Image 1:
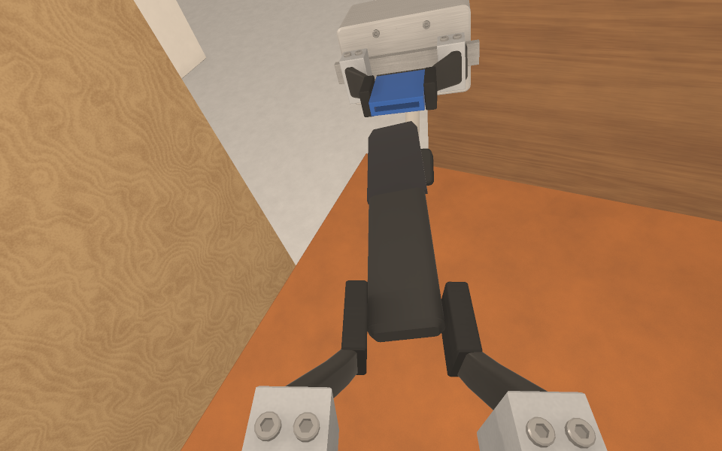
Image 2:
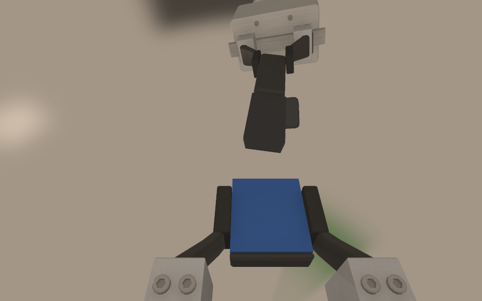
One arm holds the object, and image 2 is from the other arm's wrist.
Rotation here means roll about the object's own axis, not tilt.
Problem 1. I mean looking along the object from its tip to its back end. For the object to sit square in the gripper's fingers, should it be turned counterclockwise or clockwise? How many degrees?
15 degrees counterclockwise
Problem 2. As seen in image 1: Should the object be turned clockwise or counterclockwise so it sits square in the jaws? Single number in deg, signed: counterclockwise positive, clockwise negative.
-15
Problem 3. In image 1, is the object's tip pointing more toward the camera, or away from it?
Away
